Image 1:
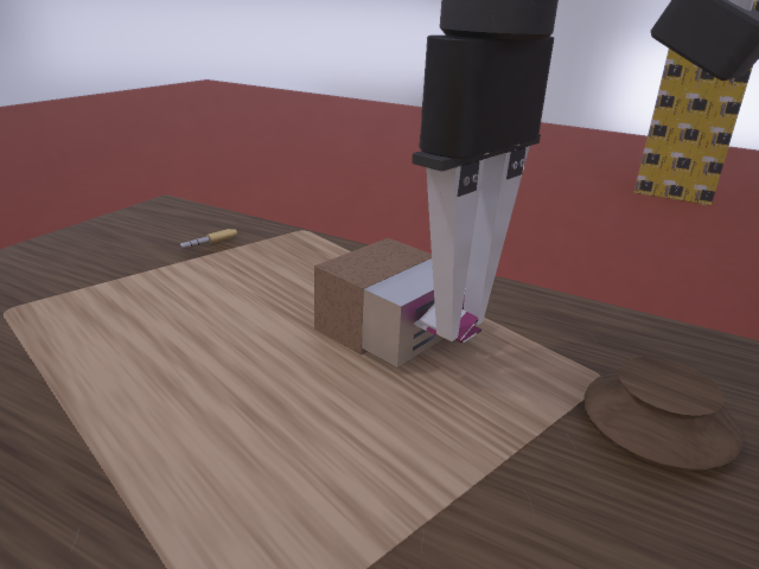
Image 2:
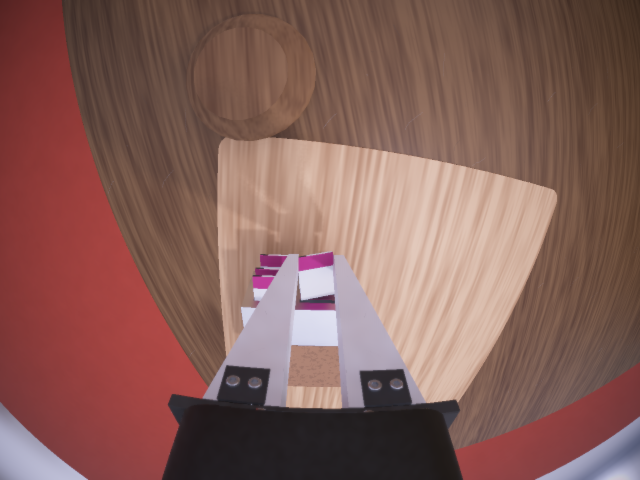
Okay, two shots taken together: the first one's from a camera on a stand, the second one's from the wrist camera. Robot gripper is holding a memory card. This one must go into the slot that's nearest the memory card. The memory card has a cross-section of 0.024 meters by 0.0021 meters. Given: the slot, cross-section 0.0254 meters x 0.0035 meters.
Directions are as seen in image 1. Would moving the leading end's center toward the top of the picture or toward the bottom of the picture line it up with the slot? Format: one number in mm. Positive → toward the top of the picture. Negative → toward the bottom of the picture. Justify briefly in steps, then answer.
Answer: Leading end at (429, 310), slot at (427, 305)
Gap along the axis ≈ 1.9 mm
Pushed straight in, it lands at (427, 309)
Its miss has a component of 3.8 px toward the bottom of the picture
Scale that way ≈ 1.46 px/mm
Offset = 3.8 / 1.46 = 2.6 mm
=> +2.6

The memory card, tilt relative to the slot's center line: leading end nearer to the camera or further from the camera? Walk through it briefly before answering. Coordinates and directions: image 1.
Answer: Leading end at (429, 310)
30 mm back along its center line: (467, 328)
If it were straight, that would be at (465, 326)
The difference has a component of 2.4 px further from the camera
At about 0.69 px/mm, that's 2.4 / 0.69 = 3.5 mm
Its tail end leans asin(3.5 / 30) = 7° that way, so its leading end points nearer to the camera
=> nearer

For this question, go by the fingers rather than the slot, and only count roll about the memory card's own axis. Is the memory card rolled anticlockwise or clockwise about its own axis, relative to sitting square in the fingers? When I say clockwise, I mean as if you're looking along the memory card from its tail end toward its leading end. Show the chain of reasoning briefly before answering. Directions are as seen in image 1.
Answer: Across its leading end, its midline runs from (419, 320) to (438, 300)
Square in the fingers, that would run from (419, 316) to (438, 303)
So it's rolled about 16° anticlockwise
=> anticlockwise

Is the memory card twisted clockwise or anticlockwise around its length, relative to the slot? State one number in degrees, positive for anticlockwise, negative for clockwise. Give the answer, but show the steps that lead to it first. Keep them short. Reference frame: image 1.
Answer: Across its leading end, its midline runs from (419, 320) to (438, 300)
Matched to the slot, that would run from (419, 316) to (438, 303)
So it's rolled about 16° anticlockwise
=> +16
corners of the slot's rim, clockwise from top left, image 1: (415, 309), (438, 297), (438, 301), (415, 313)
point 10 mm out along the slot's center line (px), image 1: (439, 310)
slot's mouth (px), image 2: (317, 301)
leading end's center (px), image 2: (317, 296)
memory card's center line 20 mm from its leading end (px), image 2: (316, 270)
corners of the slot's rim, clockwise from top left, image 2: (299, 299), (336, 300), (336, 303), (299, 302)
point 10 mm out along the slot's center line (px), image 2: (318, 289)
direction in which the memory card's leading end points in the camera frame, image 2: [0.06, 0.93, 0.36]
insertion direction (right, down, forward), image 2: [-0.03, 0.90, 0.43]
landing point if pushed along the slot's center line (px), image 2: (317, 298)
